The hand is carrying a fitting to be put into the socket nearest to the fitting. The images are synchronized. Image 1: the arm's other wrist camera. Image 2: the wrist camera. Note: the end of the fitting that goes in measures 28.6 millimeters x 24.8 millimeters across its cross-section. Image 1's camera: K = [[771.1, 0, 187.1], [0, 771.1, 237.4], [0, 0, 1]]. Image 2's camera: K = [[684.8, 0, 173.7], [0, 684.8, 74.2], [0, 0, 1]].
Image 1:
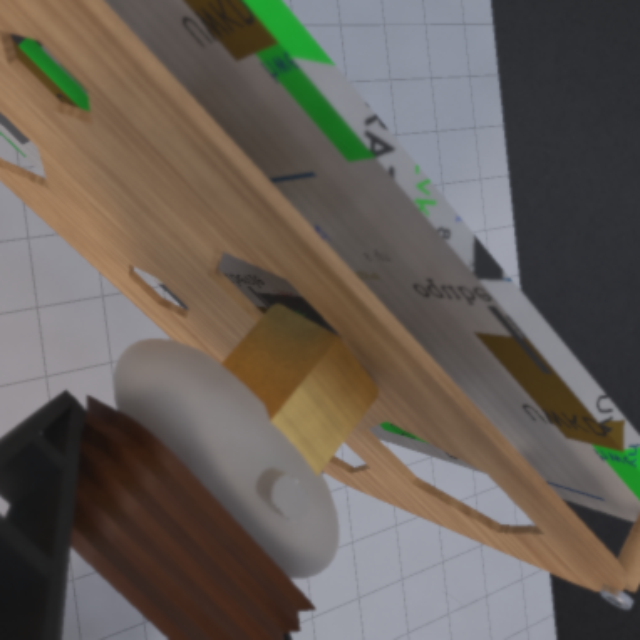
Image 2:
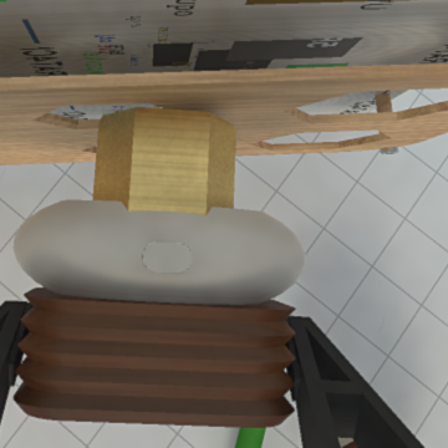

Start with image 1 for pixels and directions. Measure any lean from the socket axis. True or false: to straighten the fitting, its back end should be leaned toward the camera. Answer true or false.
false
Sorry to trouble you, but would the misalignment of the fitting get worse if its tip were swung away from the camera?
Yes
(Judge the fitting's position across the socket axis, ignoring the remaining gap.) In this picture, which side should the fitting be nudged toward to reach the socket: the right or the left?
It should be nudged toward the left.
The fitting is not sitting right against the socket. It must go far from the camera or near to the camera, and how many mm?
Near to the camera, by 3.7 mm.
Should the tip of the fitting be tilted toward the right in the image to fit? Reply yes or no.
no
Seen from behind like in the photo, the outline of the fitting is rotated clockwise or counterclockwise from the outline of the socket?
clockwise
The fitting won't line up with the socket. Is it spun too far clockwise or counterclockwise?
It's spun 2.2° too far clockwise.
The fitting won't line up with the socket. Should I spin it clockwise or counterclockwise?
Spin it 2.2° counterclockwise.
